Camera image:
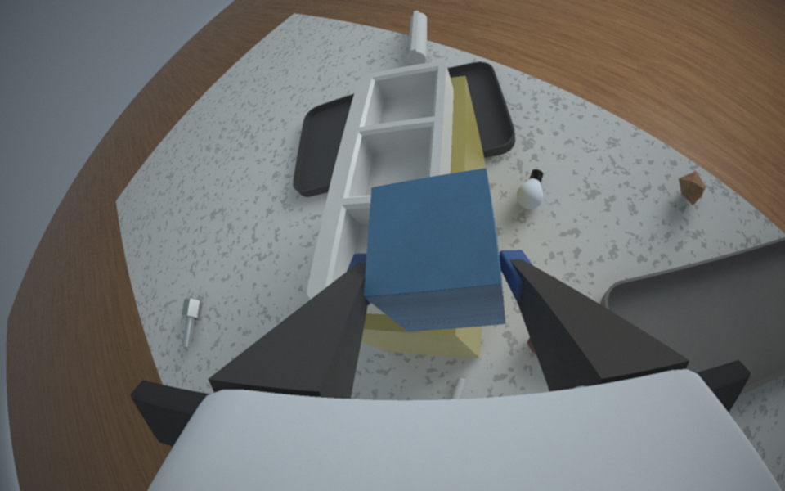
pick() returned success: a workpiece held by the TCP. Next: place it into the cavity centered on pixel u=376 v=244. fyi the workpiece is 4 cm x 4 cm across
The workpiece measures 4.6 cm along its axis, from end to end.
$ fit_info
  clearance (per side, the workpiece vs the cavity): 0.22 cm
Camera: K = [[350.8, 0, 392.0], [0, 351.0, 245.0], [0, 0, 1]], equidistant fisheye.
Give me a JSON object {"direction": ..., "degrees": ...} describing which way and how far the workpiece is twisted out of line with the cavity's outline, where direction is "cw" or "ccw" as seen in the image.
{"direction": "ccw", "degrees": 6.8}

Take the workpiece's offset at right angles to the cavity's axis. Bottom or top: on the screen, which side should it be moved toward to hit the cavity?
top

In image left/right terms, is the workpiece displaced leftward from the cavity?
No

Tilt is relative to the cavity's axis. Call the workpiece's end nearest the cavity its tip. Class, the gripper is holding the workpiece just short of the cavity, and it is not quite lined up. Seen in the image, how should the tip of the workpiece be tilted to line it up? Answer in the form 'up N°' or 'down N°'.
up 2.9°

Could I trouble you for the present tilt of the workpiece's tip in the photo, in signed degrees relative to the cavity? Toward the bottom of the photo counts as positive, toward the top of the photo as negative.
+2.9°
